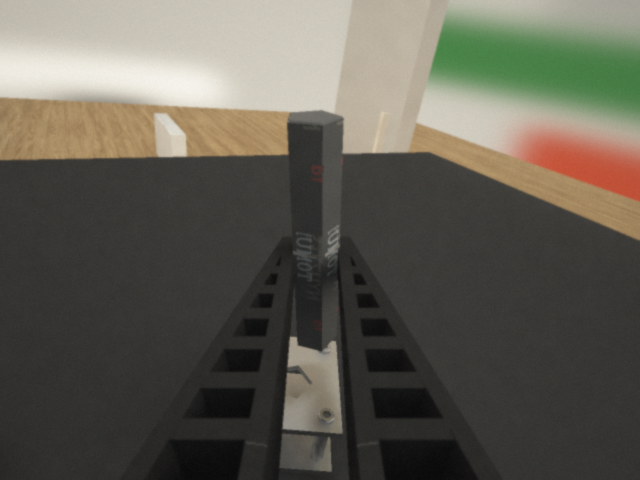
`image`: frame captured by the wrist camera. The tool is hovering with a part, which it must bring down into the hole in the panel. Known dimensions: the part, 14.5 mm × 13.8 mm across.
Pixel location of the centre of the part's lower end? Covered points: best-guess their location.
[315, 336]
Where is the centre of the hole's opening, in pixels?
[291, 380]
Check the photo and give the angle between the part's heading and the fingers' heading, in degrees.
90°
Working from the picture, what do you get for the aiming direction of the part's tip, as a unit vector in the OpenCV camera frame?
[0.00, 0.85, 0.53]
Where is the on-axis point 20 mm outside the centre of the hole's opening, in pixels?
[297, 342]
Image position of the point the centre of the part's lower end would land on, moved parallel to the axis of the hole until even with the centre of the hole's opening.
[307, 376]
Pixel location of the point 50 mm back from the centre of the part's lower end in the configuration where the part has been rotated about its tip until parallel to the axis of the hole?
[339, 211]
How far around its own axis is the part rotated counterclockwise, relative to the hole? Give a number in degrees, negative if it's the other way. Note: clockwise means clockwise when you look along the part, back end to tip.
-1
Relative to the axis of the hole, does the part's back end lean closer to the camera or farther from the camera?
Closer
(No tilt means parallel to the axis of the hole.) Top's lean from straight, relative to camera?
4° toward the camera.
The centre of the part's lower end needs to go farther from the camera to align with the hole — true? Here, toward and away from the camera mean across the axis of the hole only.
No
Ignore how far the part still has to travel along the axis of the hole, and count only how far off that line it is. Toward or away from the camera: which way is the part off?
Away from the camera
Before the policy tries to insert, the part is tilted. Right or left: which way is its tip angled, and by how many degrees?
Right, 8 degrees
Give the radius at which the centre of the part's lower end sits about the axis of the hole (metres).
0.007 m
